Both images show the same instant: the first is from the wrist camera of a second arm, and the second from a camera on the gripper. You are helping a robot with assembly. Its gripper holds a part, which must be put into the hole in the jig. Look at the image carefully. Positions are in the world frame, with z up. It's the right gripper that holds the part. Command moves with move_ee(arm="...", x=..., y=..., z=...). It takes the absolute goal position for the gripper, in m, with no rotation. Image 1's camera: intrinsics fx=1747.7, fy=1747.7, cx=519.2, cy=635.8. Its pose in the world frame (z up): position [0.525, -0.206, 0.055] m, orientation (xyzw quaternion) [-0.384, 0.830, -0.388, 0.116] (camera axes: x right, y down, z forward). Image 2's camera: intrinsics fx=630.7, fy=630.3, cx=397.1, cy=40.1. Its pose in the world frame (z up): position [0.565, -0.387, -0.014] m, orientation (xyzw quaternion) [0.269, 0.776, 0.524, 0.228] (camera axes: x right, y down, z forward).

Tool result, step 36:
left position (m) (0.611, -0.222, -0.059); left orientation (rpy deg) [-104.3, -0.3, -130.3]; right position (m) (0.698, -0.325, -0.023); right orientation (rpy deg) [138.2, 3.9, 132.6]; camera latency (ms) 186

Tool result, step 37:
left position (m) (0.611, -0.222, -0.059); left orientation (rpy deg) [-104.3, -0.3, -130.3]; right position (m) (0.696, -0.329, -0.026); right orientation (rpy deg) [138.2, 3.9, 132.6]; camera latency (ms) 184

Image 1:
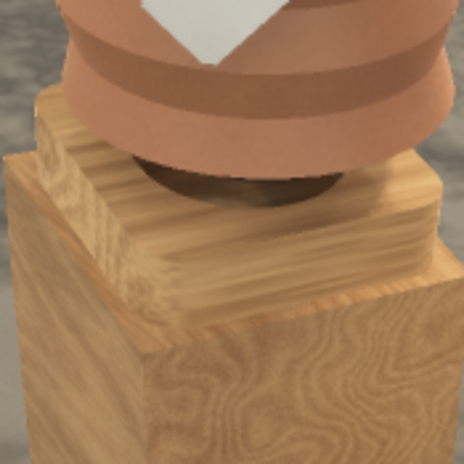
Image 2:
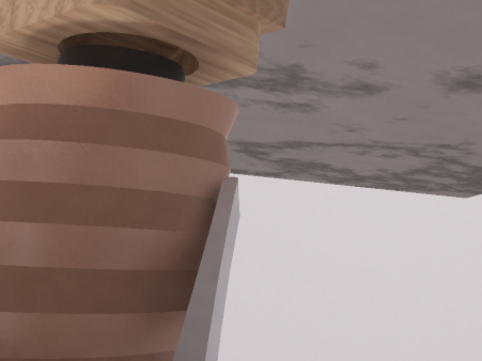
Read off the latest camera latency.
184 ms
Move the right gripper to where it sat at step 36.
move_ee(arm="right", x=0.698, y=-0.325, z=-0.023)
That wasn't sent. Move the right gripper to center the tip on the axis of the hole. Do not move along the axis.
move_ee(arm="right", x=0.698, y=-0.327, z=-0.026)
